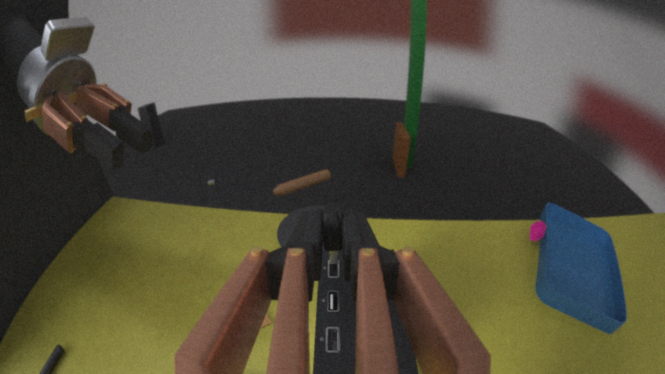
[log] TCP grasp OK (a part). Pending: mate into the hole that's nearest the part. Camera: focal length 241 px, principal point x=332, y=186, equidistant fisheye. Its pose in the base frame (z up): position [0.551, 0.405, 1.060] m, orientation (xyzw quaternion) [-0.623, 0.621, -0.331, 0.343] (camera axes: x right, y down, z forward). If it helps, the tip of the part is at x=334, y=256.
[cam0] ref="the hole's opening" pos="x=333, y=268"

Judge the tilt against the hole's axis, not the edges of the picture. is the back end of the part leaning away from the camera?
yes

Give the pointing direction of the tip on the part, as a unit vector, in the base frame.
[-0.08, -0.04, -1.00]

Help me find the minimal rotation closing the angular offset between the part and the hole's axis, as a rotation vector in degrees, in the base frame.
[2, -4, 0]

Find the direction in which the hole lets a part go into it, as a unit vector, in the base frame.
[0.00, 0.00, -1.00]

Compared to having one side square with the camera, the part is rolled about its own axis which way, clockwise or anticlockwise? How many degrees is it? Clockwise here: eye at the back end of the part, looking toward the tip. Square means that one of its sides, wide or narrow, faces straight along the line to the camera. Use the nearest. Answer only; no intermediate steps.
Clockwise, 2.5°

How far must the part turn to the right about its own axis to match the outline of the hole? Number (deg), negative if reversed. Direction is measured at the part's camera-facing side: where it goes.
-0.7

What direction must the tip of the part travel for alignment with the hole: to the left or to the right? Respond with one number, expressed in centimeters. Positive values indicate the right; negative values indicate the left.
-0.06

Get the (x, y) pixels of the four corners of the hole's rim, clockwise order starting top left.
x=329, y=260, x=337, y=260, x=337, y=276, x=329, y=276

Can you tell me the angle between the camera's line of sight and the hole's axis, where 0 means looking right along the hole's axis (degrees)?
37.6°

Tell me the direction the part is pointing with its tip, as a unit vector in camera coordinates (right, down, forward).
[0.05, 0.88, 0.48]

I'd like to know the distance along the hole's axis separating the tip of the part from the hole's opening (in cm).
1.01 cm

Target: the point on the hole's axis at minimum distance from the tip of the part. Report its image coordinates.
x=333, y=258

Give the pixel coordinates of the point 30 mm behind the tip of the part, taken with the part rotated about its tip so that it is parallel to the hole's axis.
x=333, y=218

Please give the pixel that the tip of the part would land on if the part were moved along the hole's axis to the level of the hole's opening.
x=334, y=267

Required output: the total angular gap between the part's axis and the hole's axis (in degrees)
4.9°
